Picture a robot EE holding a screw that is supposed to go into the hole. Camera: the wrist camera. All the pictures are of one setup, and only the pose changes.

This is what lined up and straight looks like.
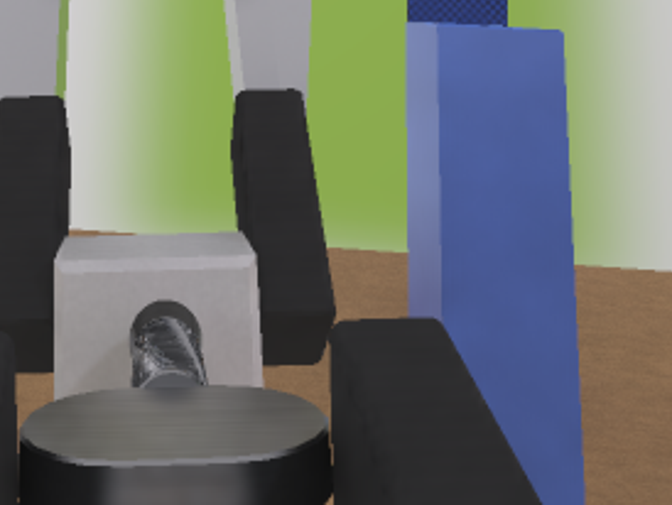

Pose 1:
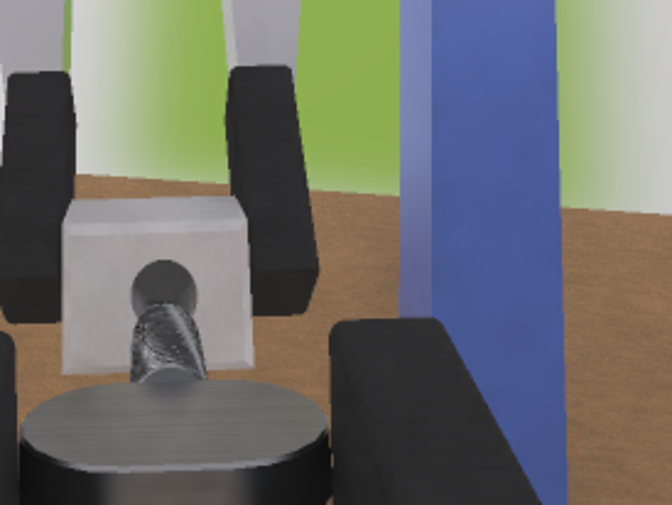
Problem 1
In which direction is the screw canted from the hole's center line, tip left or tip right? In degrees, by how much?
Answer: 0°

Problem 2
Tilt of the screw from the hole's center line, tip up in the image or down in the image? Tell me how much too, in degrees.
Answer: 0°

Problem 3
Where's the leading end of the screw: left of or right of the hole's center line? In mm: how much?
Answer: 0.2 mm left
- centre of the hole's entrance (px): (164, 296)
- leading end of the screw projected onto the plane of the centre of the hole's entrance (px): (162, 297)

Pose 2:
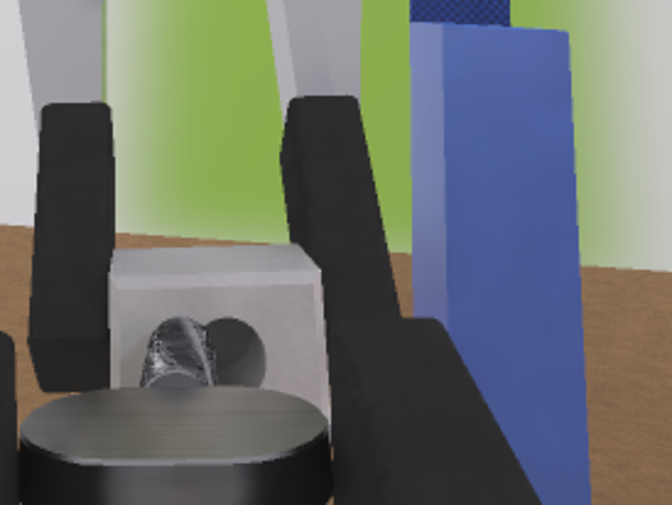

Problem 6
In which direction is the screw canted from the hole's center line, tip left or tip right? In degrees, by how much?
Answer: 3° right

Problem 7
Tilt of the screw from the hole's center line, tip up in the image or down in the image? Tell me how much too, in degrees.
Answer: 0°

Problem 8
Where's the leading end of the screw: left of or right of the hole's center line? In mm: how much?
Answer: 5.4 mm left
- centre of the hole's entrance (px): (228, 360)
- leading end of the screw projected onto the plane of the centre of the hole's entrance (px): (180, 352)

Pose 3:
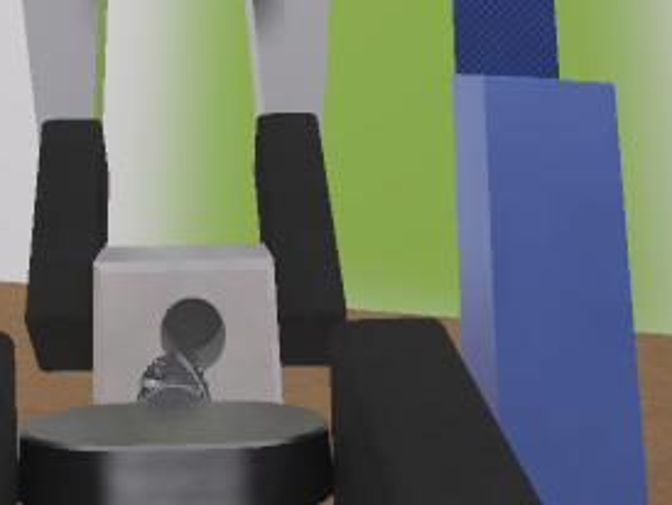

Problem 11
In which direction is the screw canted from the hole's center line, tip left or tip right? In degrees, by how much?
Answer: 1° left

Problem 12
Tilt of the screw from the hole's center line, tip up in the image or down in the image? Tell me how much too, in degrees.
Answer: 4° down

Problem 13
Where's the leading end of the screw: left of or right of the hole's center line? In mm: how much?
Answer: 2.4 mm left
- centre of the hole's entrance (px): (192, 334)
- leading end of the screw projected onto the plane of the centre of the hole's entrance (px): (175, 350)

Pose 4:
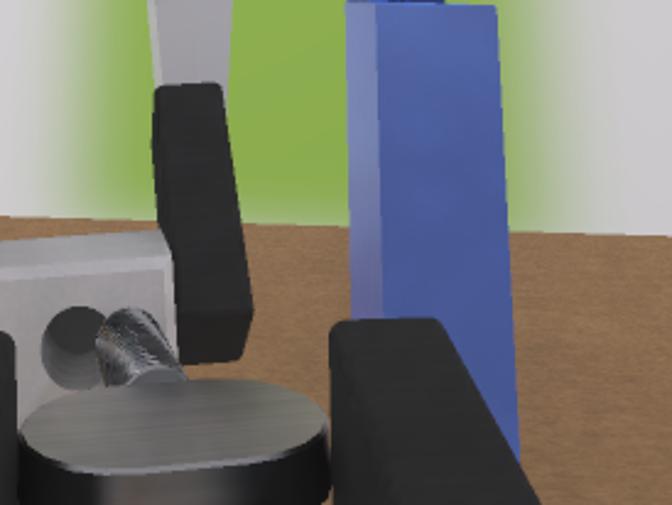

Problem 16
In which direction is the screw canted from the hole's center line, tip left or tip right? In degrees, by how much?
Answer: 6° left

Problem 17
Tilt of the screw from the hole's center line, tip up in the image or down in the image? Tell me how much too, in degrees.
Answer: 1° up

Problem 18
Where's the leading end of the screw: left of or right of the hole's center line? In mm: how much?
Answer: 5.7 mm right
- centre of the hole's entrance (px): (78, 348)
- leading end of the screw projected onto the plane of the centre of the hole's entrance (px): (127, 337)

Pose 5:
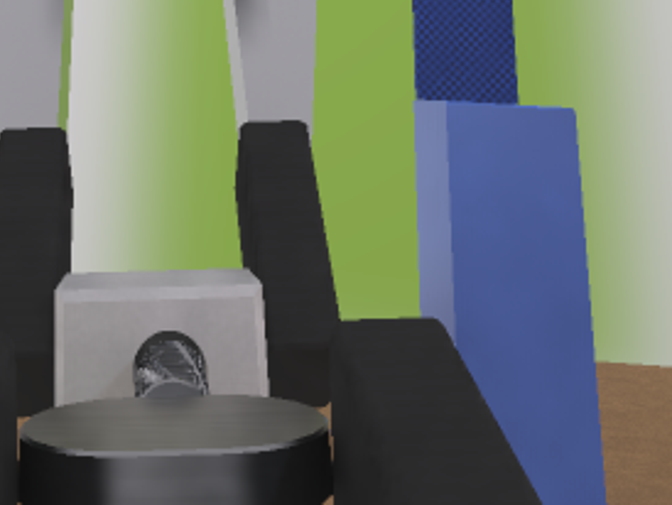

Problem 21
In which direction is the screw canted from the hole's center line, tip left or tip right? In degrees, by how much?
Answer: 1° right

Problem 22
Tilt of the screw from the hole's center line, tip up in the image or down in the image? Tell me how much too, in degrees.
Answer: 0°

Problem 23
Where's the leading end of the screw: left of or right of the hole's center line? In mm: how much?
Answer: 0.1 mm right
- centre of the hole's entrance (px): (169, 373)
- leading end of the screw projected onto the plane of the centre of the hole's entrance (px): (170, 371)

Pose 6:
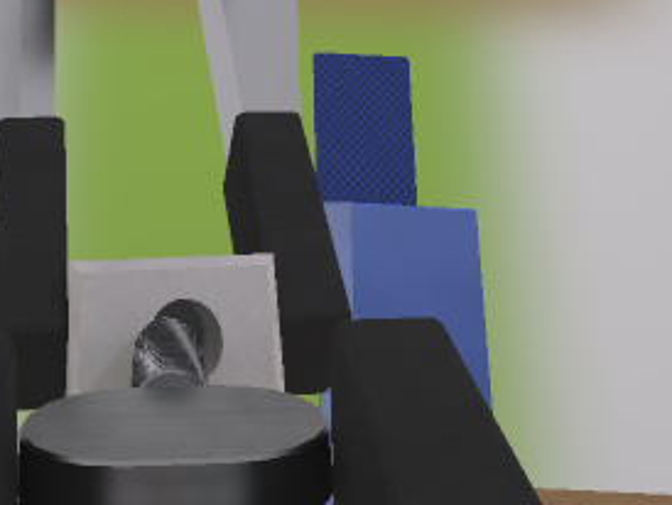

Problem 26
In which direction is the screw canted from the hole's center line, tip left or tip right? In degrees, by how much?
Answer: 6° right

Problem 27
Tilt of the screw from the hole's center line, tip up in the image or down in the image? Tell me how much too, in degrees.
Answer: 10° up

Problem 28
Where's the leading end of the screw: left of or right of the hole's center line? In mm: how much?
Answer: 2.5 mm left
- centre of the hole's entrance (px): (185, 341)
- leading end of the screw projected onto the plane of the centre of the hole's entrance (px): (164, 352)

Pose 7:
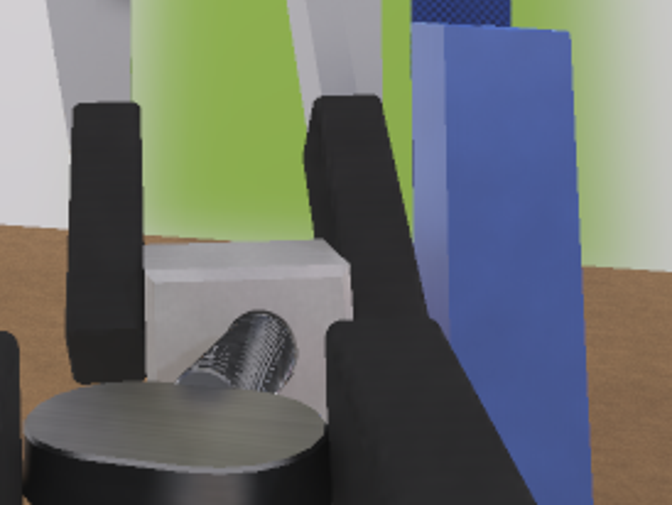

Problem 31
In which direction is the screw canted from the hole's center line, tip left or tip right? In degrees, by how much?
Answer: 21° right

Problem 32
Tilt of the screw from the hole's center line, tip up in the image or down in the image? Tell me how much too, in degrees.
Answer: 2° up

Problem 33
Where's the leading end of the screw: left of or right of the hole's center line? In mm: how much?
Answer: 0.4 mm left
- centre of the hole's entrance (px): (260, 351)
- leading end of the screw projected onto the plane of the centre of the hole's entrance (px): (256, 336)
